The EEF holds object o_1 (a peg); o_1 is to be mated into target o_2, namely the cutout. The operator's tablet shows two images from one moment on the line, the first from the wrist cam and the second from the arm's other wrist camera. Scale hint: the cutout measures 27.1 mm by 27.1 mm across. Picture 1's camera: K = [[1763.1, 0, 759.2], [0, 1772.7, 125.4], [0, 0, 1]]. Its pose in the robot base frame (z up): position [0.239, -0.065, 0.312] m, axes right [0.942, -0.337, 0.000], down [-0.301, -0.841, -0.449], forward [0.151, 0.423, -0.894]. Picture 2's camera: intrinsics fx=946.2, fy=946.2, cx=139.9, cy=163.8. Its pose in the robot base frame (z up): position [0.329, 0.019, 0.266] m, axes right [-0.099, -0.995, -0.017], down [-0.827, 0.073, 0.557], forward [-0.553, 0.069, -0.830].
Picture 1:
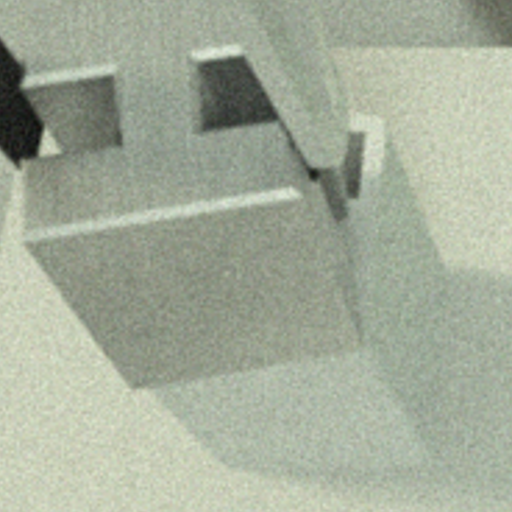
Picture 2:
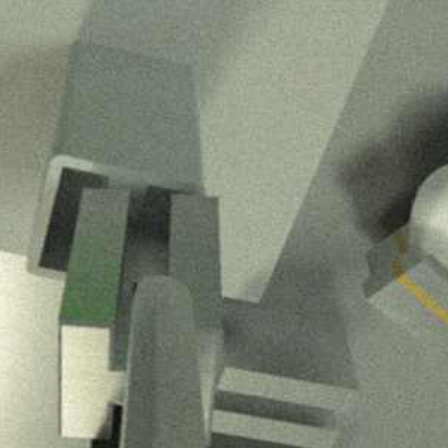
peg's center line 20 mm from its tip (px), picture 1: [204, 194]
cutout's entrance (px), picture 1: [247, 228]
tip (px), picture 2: [147, 245]
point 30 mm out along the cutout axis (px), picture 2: [106, 332]
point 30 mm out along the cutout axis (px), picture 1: [176, 120]
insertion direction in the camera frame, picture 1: [0.00, 0.45, 0.89]
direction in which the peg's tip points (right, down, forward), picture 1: [-0.04, 0.49, 0.87]
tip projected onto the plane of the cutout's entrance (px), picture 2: [148, 233]
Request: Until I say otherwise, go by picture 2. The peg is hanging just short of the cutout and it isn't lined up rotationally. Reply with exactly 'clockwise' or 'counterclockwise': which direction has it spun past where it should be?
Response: counterclockwise
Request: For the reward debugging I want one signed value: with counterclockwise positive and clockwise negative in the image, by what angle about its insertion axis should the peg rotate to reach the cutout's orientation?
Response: -12°
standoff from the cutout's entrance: 4.0 mm
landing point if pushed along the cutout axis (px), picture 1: [251, 282]
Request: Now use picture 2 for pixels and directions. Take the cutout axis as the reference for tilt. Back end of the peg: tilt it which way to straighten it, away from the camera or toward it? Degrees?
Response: Away from the camera, 3°
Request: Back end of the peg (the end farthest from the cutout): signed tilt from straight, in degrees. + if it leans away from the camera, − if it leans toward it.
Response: -3°
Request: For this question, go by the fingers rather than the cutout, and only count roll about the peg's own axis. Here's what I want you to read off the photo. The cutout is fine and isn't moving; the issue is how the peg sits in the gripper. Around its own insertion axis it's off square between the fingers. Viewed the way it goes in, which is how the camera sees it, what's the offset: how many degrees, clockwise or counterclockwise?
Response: 12 degrees counterclockwise
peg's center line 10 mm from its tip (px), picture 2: [145, 274]
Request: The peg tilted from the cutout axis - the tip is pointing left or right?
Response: right
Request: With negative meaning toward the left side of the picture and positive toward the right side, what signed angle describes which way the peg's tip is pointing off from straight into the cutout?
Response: +2°
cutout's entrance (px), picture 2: [113, 231]
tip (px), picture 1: [242, 270]
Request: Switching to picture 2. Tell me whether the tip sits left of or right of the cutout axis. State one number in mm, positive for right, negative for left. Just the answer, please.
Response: 7.3
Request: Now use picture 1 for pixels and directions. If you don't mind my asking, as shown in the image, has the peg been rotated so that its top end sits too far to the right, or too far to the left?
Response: Its top end sits 2° too far to the right.
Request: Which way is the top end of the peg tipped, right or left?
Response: It's tipped right.
